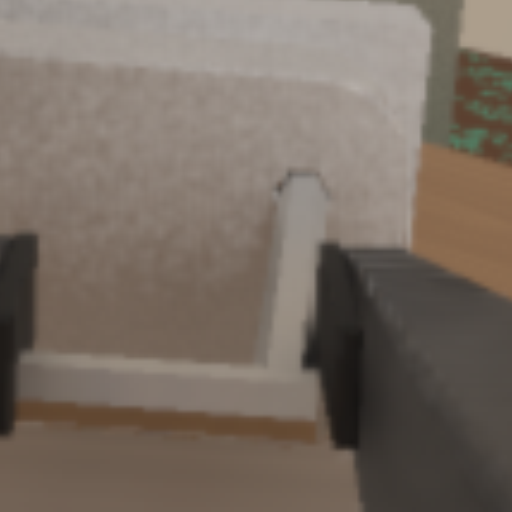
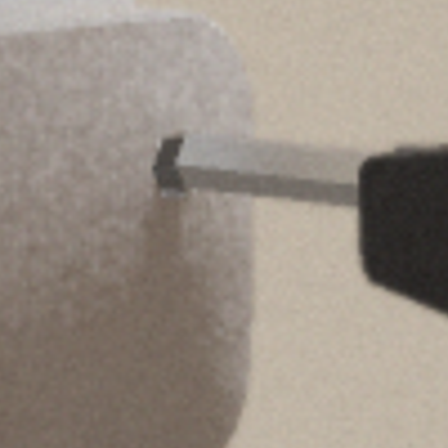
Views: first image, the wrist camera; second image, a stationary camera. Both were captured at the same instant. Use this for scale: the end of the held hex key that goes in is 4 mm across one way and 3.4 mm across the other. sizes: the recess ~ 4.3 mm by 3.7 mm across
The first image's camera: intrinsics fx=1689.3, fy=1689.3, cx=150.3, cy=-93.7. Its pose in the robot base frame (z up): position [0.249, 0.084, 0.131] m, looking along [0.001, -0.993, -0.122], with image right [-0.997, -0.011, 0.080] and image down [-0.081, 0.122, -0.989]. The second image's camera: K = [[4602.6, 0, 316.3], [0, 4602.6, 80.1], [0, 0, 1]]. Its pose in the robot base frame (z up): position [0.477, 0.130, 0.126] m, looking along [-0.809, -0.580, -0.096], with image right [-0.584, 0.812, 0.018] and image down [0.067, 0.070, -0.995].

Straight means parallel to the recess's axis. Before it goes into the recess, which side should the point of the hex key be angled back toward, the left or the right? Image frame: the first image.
It should be angled back toward the left.
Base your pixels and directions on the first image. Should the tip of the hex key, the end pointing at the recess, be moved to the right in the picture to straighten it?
No
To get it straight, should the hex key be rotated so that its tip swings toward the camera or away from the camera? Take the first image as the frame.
Toward the camera
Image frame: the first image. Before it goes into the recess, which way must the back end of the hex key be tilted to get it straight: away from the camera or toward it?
The back end must be tilted 2° away from the camera.
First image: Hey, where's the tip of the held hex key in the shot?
(303, 194)
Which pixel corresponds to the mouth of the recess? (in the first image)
(301, 195)
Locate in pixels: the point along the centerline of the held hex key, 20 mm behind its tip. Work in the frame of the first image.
(295, 270)
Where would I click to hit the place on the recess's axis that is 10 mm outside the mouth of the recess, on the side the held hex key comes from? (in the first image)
(311, 232)
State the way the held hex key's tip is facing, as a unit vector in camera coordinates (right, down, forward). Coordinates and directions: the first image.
[0.12, -0.11, 0.99]
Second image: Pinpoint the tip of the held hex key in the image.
(193, 160)
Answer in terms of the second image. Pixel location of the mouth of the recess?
(176, 165)
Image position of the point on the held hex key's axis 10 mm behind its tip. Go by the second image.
(305, 172)
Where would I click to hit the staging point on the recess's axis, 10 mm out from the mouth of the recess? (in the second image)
(297, 178)
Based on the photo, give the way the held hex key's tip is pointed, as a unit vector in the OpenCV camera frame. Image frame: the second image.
[-0.75, -0.07, 0.66]
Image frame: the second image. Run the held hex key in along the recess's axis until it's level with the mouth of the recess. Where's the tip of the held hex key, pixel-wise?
(176, 158)
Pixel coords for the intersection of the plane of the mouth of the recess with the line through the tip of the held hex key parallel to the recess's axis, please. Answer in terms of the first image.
(302, 189)
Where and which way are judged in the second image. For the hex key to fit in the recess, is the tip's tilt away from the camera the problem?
Yes
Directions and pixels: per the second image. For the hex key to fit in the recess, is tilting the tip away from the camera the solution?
No
